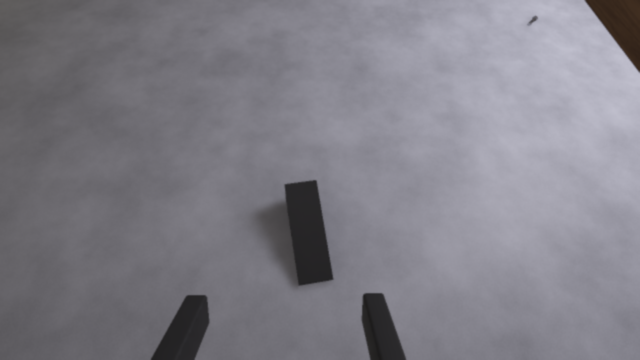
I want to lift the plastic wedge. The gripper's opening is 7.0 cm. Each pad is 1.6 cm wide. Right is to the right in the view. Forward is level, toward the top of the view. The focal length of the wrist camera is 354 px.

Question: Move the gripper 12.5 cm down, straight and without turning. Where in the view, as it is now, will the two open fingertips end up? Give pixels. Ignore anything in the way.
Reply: [247, 352] and [340, 351]

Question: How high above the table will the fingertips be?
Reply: -3.7 cm

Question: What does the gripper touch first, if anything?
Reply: The table
